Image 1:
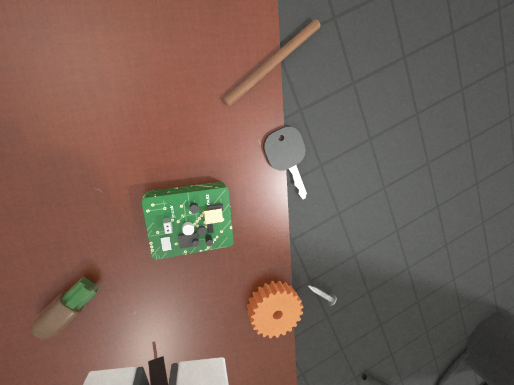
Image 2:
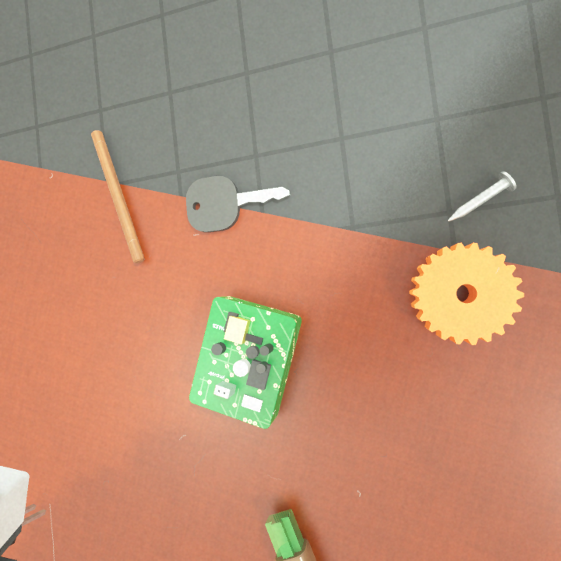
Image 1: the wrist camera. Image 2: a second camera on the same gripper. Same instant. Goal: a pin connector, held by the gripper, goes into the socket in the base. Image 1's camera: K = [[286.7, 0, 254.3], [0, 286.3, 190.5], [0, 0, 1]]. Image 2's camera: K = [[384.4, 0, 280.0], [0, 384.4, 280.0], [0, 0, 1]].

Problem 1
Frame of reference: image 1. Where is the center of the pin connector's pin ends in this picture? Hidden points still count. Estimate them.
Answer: (154, 346)
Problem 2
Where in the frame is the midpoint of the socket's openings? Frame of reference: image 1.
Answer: (167, 228)
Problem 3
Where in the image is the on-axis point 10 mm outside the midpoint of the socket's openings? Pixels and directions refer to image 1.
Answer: (167, 235)
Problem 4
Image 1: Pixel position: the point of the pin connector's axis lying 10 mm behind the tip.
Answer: (158, 376)
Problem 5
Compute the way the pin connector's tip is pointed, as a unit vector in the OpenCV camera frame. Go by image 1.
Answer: [-0.40, -0.23, 0.89]
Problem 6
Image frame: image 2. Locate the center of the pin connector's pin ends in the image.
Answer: (39, 509)
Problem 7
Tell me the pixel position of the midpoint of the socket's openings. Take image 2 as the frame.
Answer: (221, 392)
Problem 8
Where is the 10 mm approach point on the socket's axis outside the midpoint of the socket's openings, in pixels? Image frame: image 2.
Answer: (211, 398)
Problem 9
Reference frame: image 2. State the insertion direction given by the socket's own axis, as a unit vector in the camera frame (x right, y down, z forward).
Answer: [0.23, 0.02, 0.97]
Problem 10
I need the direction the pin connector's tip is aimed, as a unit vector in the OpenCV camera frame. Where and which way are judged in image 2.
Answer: [0.20, 0.18, 0.96]
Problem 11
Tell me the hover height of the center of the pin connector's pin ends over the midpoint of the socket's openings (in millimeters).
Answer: 88.5 mm
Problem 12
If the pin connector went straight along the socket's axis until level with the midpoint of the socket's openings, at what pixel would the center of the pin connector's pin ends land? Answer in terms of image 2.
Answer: (214, 391)
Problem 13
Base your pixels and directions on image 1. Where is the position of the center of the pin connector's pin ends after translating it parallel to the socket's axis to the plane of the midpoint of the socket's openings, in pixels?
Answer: (165, 223)
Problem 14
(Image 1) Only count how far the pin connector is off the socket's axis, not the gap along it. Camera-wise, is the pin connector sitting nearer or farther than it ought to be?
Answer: nearer
